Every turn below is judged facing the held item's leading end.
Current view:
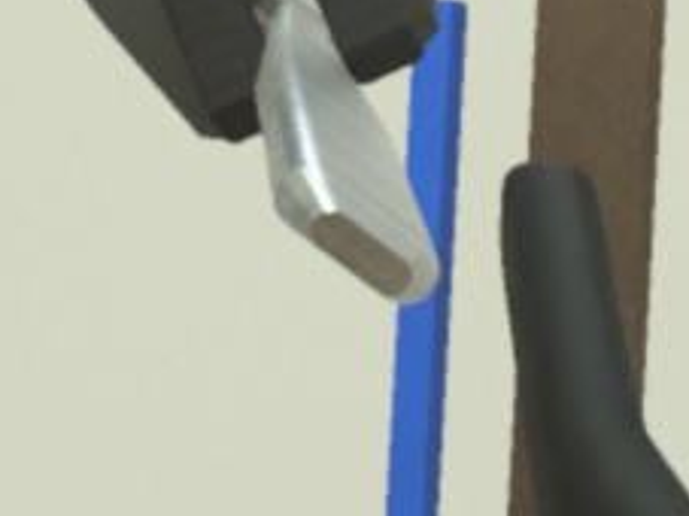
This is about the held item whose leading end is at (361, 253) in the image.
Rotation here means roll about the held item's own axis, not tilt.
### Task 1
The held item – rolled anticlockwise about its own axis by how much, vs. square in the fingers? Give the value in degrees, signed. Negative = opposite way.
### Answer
+27
